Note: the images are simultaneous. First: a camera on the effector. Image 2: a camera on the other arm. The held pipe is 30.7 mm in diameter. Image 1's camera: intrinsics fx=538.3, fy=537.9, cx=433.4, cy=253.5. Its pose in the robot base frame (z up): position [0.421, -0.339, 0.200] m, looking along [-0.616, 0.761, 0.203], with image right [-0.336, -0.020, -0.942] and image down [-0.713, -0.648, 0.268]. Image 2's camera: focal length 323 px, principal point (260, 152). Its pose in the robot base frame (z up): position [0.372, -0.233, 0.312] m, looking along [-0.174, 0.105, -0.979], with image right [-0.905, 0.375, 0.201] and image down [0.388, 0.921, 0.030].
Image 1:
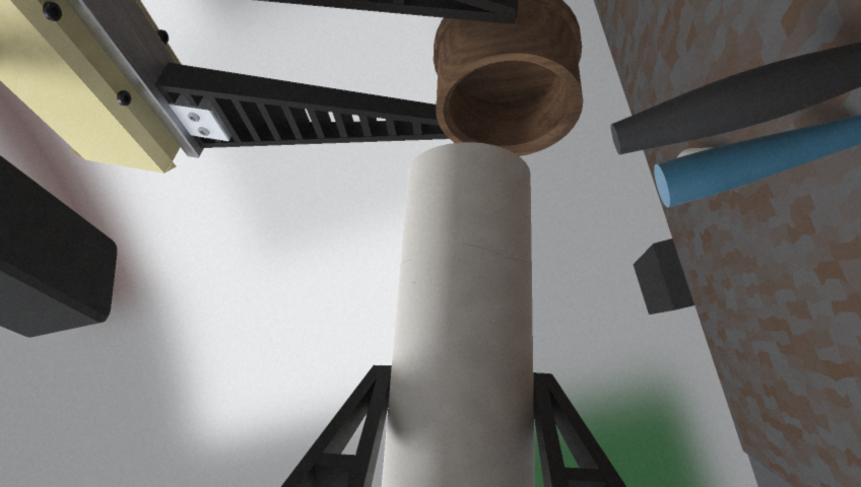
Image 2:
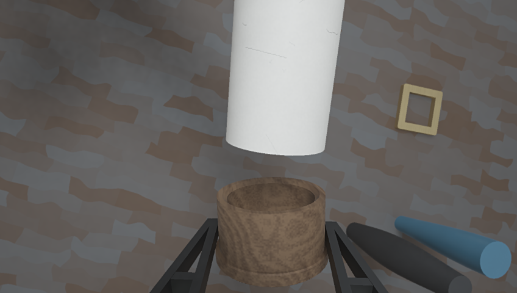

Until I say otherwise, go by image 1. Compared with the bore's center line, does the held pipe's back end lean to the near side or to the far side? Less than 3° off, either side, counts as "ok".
far side
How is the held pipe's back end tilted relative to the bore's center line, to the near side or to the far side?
far side
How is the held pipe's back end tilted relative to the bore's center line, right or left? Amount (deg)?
2° left
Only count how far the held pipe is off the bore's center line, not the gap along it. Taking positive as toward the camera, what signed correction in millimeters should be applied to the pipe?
+1.5 mm
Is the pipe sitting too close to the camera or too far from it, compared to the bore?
Too far
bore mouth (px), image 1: (508, 111)
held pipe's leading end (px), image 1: (468, 176)
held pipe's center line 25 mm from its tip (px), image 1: (465, 269)
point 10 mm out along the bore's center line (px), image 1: (509, 140)
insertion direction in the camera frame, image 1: [0.04, -0.88, 0.48]
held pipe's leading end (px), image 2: (275, 142)
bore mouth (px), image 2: (270, 192)
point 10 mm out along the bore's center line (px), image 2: (270, 165)
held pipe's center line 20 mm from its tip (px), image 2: (281, 77)
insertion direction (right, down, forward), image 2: [0.03, 0.98, 0.21]
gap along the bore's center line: 2.00 cm
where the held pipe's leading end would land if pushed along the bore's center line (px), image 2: (276, 202)
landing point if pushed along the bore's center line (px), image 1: (469, 117)
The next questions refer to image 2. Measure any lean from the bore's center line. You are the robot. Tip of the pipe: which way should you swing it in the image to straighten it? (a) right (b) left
a
